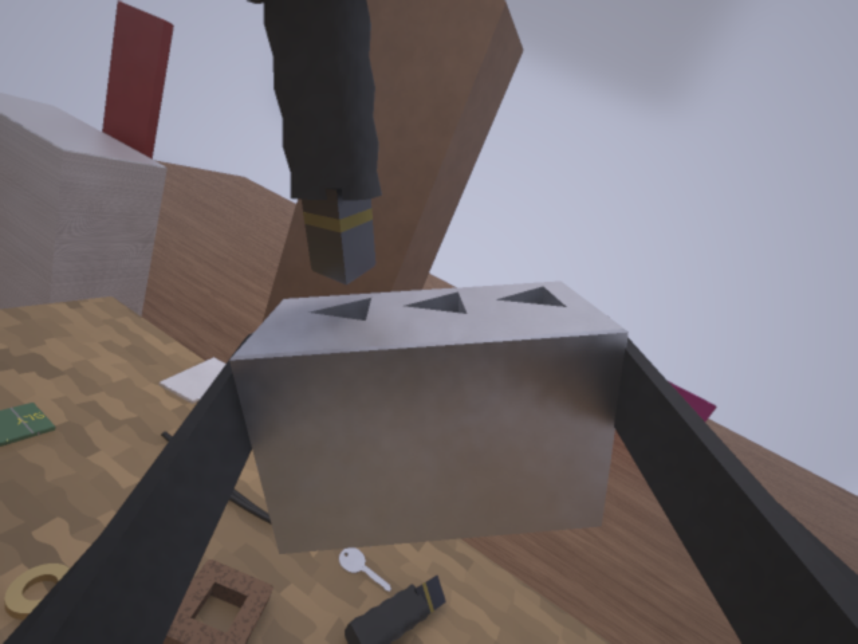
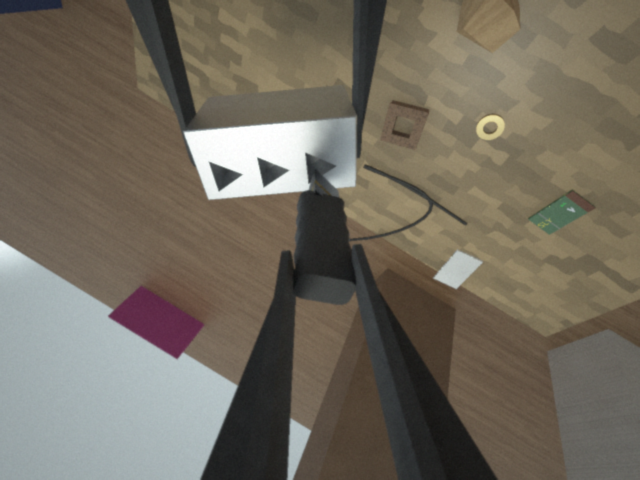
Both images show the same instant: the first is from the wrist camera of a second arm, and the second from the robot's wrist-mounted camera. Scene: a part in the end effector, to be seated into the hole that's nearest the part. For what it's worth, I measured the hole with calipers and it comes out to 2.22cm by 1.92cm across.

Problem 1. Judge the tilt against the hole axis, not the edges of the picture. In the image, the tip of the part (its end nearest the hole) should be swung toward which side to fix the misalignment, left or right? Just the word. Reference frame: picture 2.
left
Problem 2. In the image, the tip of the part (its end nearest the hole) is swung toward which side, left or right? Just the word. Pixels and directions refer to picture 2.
right
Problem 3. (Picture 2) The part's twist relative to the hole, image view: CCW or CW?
CW
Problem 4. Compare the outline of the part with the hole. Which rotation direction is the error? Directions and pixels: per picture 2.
Clockwise
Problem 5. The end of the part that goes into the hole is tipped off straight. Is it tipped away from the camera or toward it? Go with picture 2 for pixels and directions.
away
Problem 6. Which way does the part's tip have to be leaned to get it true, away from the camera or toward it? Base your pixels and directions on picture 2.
Toward
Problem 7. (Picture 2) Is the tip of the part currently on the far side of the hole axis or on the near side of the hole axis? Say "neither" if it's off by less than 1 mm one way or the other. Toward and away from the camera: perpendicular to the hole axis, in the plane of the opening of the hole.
far side
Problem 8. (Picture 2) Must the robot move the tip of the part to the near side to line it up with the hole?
yes
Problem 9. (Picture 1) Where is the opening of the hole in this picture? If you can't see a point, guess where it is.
[348, 309]
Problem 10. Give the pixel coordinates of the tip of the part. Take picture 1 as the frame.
[345, 273]
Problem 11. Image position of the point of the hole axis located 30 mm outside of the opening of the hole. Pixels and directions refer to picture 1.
[335, 210]
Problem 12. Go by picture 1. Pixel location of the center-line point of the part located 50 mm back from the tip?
[325, 95]
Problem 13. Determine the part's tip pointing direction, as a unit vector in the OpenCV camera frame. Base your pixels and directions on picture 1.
[0.02, 0.91, 0.40]
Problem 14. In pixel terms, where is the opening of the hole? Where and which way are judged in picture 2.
[316, 167]
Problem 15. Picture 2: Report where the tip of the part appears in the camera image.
[319, 185]
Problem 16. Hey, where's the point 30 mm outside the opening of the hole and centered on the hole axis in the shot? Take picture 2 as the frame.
[319, 193]
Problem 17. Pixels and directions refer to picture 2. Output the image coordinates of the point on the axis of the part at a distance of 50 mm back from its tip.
[322, 234]
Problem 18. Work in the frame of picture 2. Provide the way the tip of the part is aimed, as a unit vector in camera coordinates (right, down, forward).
[-0.02, -0.62, 0.78]
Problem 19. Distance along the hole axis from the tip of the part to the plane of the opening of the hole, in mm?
9.8 mm
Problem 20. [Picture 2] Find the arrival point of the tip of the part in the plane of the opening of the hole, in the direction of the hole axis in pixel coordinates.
[318, 177]
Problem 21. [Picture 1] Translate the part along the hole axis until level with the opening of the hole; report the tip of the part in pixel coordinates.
[348, 302]
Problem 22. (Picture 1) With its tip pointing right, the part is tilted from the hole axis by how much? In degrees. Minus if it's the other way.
-1
